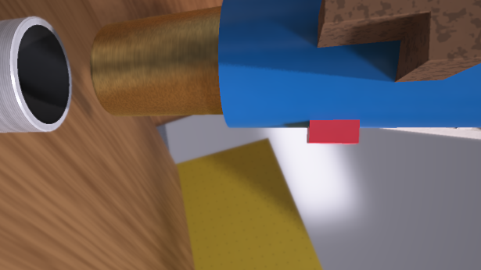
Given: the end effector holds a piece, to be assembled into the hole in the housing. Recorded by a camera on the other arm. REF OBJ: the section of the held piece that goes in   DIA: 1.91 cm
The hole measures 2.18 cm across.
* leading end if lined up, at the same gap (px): (113, 71)

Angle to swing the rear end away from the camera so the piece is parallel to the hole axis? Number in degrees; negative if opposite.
9
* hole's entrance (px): (46, 76)
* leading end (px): (113, 71)

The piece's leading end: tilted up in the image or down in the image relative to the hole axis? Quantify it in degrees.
1° down
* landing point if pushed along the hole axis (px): (47, 76)
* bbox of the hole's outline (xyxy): [17, 24, 69, 124]
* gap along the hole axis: 16 mm

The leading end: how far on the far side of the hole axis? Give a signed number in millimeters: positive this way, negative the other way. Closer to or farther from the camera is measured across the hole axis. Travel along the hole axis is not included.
0
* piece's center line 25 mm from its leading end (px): (235, 61)
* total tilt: 9°
